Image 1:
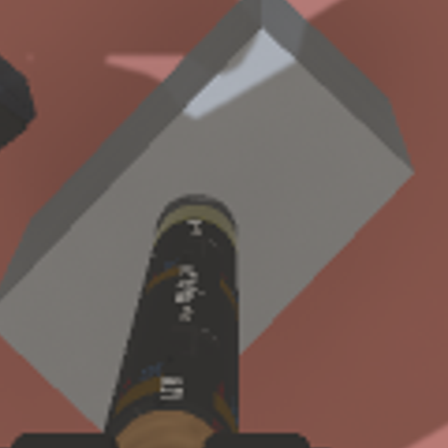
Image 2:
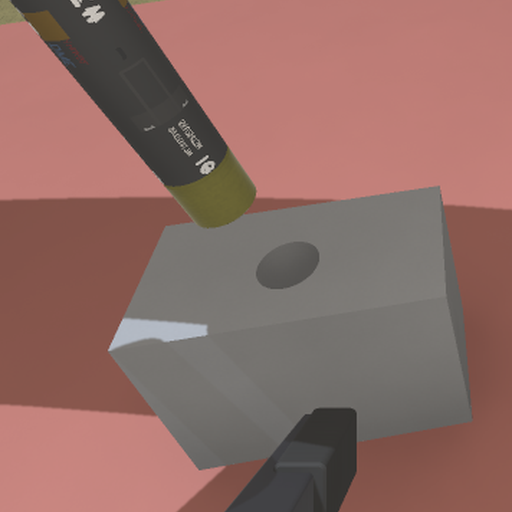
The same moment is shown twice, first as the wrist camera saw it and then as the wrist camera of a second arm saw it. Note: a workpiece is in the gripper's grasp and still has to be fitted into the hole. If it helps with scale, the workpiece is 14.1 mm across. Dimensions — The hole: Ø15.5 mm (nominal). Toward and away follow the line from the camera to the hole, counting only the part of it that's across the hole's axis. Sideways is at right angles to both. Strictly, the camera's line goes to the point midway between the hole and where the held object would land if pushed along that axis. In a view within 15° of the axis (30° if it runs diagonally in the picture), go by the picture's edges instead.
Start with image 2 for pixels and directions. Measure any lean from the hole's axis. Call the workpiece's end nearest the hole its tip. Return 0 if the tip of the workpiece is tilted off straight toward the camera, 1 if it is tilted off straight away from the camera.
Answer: 1
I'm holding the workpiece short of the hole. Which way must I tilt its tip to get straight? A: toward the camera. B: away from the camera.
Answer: A
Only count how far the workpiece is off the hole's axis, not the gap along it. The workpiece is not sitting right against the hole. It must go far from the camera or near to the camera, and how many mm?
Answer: Far from the camera, by 1.0 mm.
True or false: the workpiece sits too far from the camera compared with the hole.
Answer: False
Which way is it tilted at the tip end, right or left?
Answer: right
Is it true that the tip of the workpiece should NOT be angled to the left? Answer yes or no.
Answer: no
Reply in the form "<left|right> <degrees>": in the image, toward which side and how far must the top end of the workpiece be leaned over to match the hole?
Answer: right 9
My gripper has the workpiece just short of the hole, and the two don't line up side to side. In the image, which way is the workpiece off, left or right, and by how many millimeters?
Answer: Left, 6.8 mm
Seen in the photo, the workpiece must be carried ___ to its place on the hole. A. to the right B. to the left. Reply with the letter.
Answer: A
